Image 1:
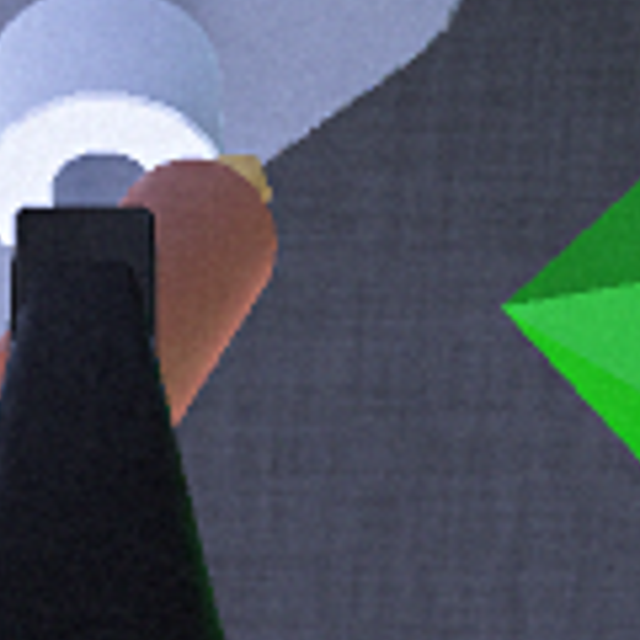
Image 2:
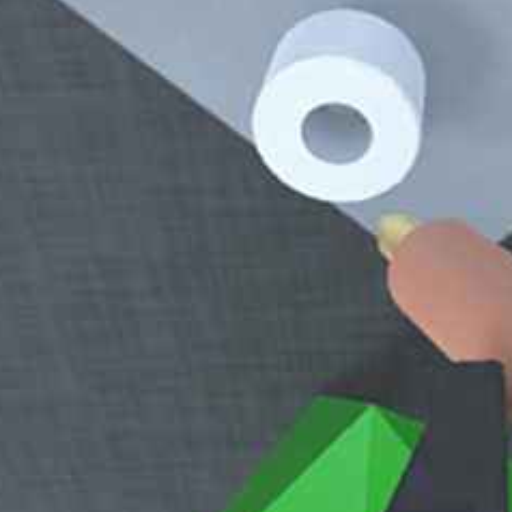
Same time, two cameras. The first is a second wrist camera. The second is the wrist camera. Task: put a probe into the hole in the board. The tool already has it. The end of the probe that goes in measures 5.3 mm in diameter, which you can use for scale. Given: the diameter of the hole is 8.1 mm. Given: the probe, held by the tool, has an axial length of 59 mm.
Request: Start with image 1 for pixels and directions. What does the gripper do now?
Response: Tilt the probe's back end 14° right and 26° farther from the camera, pivoting on its tip. Move the probe 11.4 mm left and 3.0 mm farther from the camera. Then slide it straight in.
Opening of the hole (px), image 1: x=103, y=192
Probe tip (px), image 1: x=254, y=160
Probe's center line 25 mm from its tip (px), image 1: x=177, y=263
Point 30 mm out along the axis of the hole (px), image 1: x=103, y=511
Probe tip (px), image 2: x=378, y=218
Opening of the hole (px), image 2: x=336, y=134
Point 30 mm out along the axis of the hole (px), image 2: x=296, y=307
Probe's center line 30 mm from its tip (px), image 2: x=483, y=307
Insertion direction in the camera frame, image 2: [-0.03, -0.56, 0.83]
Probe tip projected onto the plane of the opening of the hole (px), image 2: x=378, y=216
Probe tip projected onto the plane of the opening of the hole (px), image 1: x=254, y=157
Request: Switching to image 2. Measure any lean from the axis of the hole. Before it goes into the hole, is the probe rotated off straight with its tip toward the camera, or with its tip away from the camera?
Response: It's rotated with its tip away from the camera.
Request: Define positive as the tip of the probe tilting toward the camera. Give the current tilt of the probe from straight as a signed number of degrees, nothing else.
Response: -22
